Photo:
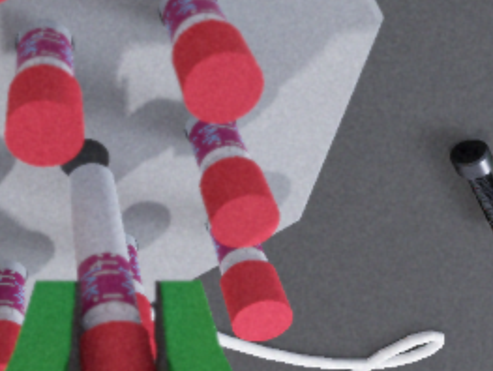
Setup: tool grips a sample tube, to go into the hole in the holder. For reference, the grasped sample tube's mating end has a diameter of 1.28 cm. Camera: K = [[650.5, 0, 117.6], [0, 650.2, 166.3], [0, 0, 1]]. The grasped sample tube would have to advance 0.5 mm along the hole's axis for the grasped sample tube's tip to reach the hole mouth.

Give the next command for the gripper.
Swing the sample tube's tail end 2° to the left and 3° toward the viewer, pivoting on its tip. Shift the sample tube 1 mm to the left and 7 mm toward the viewer. Then guide it straight in.

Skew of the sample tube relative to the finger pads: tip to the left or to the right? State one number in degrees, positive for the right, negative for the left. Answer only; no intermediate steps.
-7
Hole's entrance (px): (84, 159)
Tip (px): (90, 179)
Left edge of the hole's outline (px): (58, 161)
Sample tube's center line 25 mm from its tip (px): (99, 244)
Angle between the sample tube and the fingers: 12°
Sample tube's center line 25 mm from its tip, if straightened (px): (96, 241)
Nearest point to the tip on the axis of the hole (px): (84, 160)
